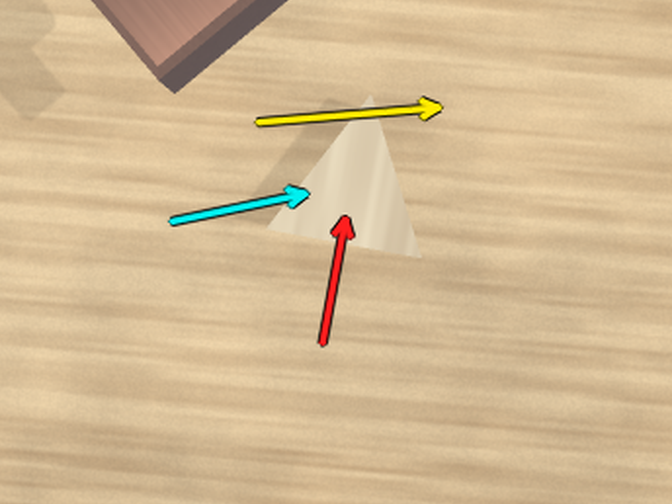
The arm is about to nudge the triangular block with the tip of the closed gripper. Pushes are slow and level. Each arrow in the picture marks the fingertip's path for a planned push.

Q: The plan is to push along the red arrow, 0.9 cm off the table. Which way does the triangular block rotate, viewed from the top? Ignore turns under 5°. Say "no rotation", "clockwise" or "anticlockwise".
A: no rotation
